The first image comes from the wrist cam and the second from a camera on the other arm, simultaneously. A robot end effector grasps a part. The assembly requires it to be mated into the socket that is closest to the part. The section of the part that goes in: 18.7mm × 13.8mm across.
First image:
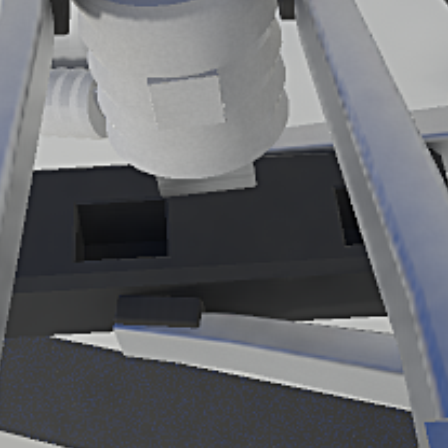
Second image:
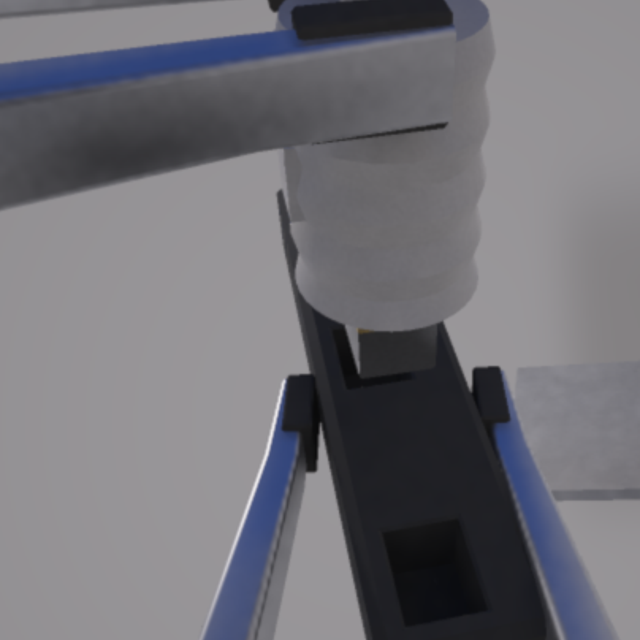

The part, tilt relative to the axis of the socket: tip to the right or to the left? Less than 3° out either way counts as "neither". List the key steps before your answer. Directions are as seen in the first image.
Tip at [206, 165]
30 mm back along its center line: [187, 62]
If it were straight, that would be at [201, 63]
The difference has a component of 14.5 px to the left
At about 5.48 px/mm, that's 14.5 / 5.48 = 2.6 mm
Its tail end leans asin(2.6 / 30) = 5° that way, so its tip points to the right
Answer: Right
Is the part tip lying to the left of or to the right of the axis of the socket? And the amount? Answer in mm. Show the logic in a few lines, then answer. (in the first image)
Tip at [206, 165], socket at [121, 228]
Gap along the axis ≈ 19.6 mm
Pushed straight in, it lands at [209, 223]
Its miss has a component of 88.2 px to the right
Scale that way ≈ 4.71 px/mm
Offset = 88.2 / 4.71 = 18.7 mm
Answer: Right, 18.7 mm
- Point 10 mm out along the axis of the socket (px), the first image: [117, 199]
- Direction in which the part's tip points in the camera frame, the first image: [0.16, 0.74, 0.65]
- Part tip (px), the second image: [387, 343]
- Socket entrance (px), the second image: [371, 351]
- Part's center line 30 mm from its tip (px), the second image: [385, 196]
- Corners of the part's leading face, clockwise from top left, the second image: [344, 320], [410, 311], [432, 368], [361, 378]
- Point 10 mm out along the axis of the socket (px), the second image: [369, 317]
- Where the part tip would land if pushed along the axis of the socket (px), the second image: [388, 413]
